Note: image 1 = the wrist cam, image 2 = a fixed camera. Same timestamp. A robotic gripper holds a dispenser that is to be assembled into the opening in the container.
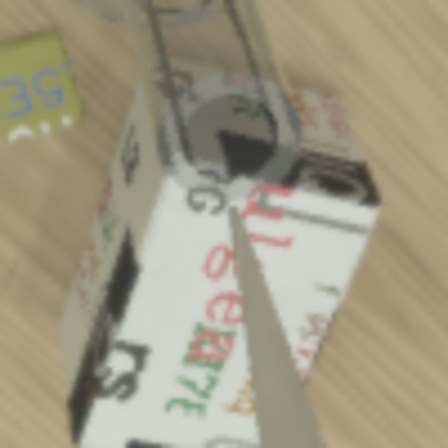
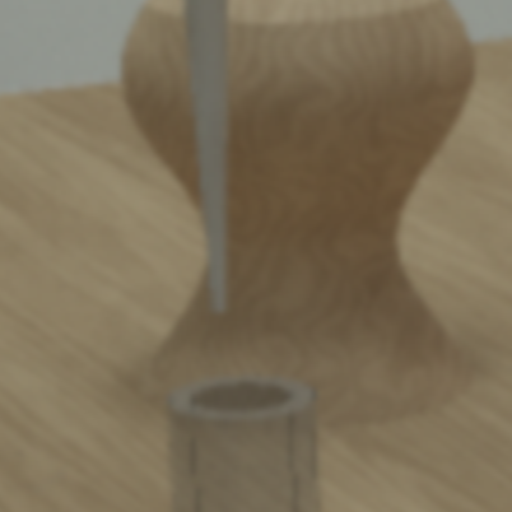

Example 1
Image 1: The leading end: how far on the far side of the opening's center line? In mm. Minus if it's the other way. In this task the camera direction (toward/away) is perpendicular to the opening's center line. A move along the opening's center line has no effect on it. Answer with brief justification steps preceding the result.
Image 1: leading end at (233, 211), opening at (229, 138)
Image 2: leading end at (218, 310), opening at (241, 397)
Let g be the gap along the axis, d the offset away from image 1's camera, and s the offset to the right in image 1
s ≈ -1.8 mm
In image 1 it looks 7.3 mm out along the axis: 0.49 g + 0.87 d + 0.01 s = 7.3
In image 2 it looks 9.0 mm out along the axis: 0.96 g - 0.29 d - 0.03 s = 9.0
Solving: g = 10.1 mm, d = 2.7 mm
Answer: 2.7
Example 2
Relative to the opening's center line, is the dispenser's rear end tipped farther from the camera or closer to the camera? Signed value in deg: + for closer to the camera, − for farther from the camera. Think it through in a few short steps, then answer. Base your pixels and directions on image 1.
If it were straight, the dispenser would be seen about 32° from end-on
It's seen about 30° from end-on
Its rear end leans 32 - 30 = 2° closer to the camera, so its leading end points farther from the camera
Answer: 2
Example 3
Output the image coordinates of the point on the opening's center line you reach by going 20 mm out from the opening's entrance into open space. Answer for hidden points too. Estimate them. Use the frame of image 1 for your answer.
(258, 235)
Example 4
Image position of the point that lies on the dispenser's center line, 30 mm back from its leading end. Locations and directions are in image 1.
(273, 371)
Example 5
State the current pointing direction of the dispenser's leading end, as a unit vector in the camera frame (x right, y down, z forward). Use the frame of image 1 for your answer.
[0.02, -0.64, 0.77]
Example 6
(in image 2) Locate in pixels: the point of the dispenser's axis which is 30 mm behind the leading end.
(206, 22)
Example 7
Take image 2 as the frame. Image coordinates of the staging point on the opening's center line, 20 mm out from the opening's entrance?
(234, 211)
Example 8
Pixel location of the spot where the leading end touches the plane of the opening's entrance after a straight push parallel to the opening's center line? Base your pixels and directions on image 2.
(222, 404)
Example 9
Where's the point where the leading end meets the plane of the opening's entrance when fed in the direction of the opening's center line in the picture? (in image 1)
(220, 163)
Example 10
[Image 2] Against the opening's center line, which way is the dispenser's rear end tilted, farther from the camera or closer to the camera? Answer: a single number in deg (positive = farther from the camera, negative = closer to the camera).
2
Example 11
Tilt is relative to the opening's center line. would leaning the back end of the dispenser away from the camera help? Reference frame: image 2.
no
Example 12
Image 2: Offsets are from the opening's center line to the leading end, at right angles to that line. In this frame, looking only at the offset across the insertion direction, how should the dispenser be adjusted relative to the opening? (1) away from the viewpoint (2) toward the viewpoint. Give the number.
1
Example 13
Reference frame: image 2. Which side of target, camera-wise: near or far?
Near.
